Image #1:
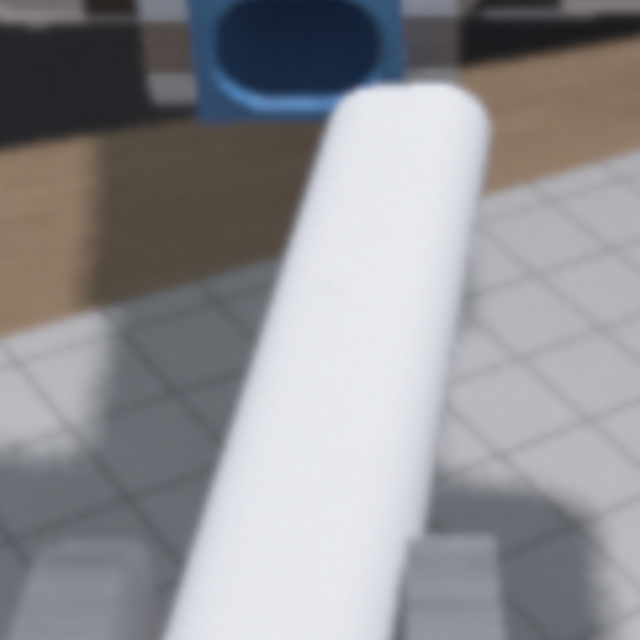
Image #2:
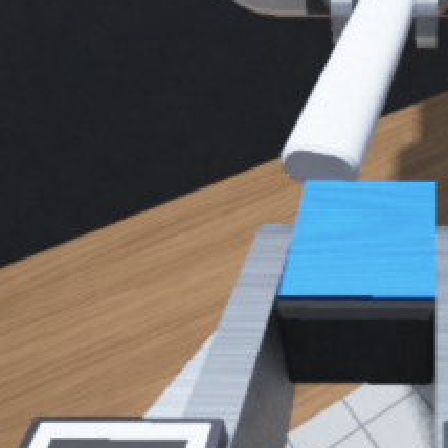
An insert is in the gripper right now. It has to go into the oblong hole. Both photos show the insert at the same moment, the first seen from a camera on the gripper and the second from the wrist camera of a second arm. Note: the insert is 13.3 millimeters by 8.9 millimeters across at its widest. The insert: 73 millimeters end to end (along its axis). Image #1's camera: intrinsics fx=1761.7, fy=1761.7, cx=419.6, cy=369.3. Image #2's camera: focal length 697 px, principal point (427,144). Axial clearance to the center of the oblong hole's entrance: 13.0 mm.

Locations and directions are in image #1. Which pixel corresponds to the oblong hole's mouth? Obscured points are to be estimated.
(297,50)
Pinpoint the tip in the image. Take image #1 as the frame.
(410,130)
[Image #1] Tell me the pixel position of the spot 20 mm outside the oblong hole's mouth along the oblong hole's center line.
(285,165)
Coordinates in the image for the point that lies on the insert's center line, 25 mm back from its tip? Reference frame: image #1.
(368,301)
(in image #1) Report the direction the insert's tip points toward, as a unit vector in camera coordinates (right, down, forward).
[0.11, -0.59, 0.80]
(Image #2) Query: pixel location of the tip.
(318,170)
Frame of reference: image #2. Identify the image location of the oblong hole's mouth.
(372,218)
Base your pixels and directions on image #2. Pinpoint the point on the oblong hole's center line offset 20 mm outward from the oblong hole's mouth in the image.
(381,141)
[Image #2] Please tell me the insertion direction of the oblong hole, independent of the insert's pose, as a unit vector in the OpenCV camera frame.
[-0.01, 0.58, -0.81]
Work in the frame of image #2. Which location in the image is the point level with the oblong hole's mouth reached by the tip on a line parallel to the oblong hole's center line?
(307,223)
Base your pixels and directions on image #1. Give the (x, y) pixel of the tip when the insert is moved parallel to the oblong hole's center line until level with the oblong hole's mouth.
(409,58)
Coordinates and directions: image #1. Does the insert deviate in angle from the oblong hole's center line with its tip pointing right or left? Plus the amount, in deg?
7° right
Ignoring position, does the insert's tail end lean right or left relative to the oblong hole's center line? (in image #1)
Left
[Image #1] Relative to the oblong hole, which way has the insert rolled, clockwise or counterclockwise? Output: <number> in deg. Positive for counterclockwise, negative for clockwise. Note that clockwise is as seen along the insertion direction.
7
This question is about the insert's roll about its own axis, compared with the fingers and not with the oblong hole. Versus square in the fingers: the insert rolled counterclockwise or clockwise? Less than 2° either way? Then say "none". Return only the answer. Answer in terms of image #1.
Counterclockwise
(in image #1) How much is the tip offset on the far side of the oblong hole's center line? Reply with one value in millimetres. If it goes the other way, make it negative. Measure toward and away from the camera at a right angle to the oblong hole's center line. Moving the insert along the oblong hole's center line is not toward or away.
0.1
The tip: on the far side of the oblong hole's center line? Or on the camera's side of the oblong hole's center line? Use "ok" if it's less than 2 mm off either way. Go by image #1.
ok
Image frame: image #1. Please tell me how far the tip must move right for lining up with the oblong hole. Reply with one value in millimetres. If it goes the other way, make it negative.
-9.9
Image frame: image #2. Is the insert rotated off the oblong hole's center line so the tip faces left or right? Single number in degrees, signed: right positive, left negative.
-7
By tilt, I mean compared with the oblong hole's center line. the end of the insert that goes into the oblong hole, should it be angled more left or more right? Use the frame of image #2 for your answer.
right
